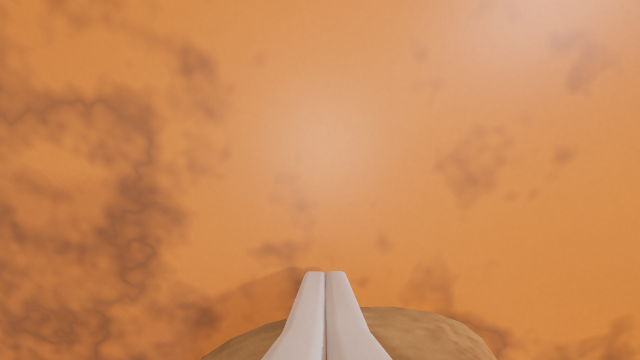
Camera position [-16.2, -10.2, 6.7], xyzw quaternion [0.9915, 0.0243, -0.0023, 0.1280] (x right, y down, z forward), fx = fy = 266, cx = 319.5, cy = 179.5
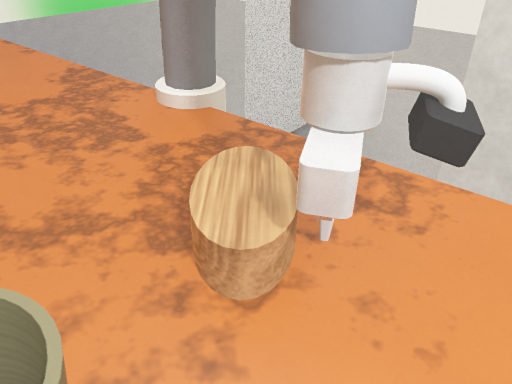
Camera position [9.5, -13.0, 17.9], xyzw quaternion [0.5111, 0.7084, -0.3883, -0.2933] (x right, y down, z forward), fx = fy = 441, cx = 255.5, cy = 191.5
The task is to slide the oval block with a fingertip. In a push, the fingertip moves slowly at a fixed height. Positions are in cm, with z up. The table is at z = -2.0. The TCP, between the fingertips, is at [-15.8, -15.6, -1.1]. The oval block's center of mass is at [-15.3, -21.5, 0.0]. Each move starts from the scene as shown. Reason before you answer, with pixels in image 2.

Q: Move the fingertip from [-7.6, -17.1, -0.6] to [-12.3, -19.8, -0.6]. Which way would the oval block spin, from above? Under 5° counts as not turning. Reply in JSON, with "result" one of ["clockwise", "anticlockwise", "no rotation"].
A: Center of mass: [244, 211]
Path: [274, 308] to [254, 247]
The line of the push goes through the center of mass.
That leaves almost no lever to turn it.
Answer: {"result": "no rotation"}

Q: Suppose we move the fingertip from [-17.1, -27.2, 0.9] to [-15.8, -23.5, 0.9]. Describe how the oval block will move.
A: Center of mass: [244, 211]
Path: [182, 175] to [220, 192]
Looking along the push, its line passes 0.3 cm right of the center of mass.
That leaves almost no lever to turn it.
Answer: It slides along with almost no turn.
